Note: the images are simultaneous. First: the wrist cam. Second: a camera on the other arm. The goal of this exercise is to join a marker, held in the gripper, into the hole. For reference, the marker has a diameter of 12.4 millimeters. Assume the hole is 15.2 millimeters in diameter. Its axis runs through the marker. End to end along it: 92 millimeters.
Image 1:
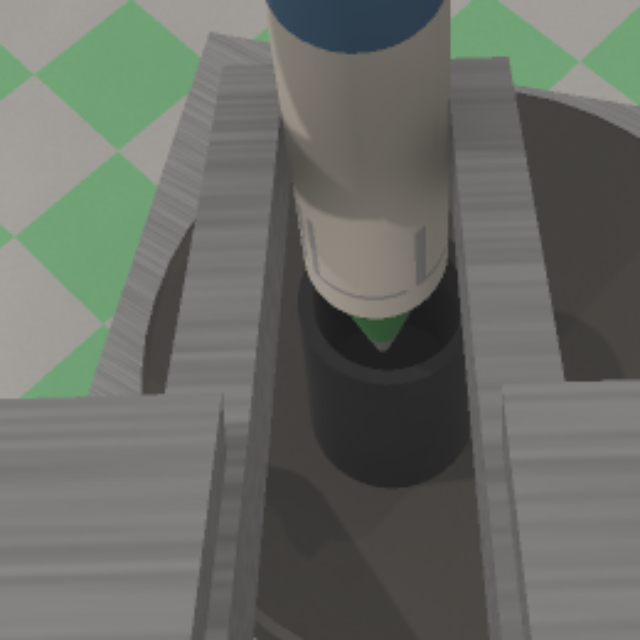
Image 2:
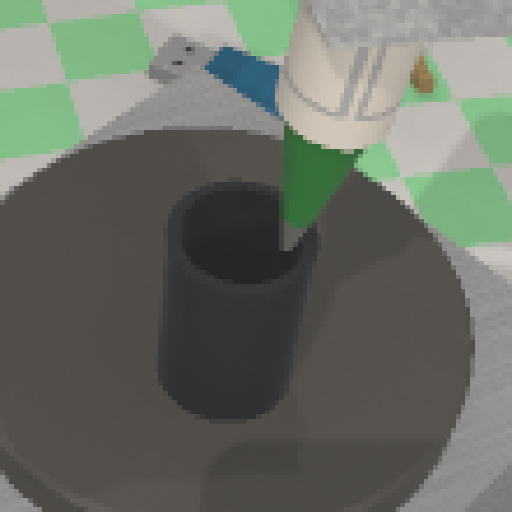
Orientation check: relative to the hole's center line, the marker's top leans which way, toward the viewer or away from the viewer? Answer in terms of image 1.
Toward

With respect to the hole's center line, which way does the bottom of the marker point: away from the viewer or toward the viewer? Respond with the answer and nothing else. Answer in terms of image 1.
Away

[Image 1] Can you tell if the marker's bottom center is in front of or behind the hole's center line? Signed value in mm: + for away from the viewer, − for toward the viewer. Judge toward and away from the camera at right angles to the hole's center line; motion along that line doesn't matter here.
-5.9

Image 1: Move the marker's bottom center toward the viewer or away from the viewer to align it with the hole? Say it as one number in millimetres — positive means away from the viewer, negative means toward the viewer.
5.9
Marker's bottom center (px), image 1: [383, 344]
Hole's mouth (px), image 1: [388, 298]
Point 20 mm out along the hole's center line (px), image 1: [384, 197]
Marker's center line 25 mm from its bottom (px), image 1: [375, 245]
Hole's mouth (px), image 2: [242, 235]
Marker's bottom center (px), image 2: [286, 247]
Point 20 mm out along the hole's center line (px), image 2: [258, 111]
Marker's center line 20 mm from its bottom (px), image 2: [325, 132]
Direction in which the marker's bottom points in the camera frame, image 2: [-0.10, 0.48, 0.87]
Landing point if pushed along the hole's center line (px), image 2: [284, 259]
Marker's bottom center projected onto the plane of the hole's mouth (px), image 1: [383, 354]

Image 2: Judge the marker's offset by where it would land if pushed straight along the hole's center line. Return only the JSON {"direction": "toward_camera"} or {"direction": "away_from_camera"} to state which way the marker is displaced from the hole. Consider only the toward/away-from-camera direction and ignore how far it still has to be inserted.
{"direction": "toward_camera"}

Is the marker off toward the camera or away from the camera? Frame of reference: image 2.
toward the camera

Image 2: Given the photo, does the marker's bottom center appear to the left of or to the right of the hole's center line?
Right
